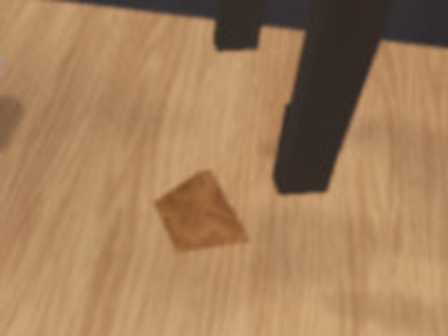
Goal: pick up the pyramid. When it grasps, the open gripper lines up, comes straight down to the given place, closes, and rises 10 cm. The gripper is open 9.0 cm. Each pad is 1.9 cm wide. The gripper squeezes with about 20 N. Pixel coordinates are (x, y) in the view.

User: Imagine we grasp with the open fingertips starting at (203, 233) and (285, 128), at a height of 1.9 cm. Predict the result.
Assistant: It slips out as the fingers close.
